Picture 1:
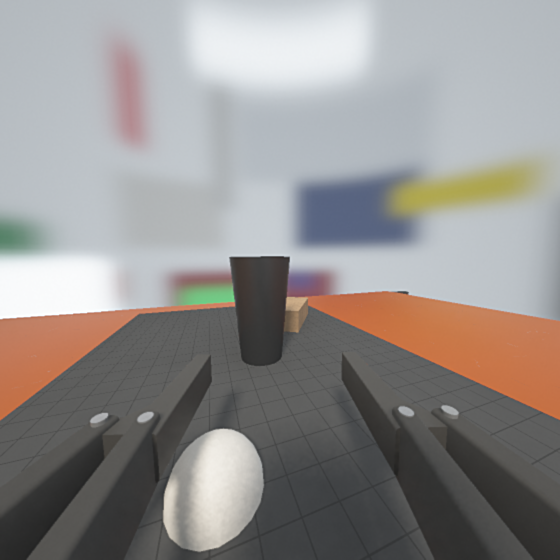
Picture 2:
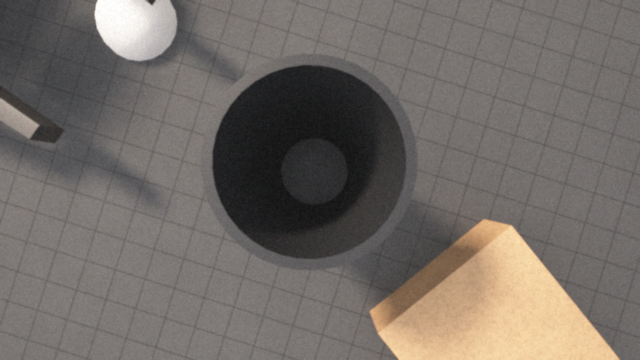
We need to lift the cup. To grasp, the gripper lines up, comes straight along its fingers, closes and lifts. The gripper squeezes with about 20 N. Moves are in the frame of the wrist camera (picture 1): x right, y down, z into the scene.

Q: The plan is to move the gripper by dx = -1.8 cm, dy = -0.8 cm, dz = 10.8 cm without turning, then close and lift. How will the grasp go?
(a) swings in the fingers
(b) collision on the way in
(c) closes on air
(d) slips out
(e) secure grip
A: e
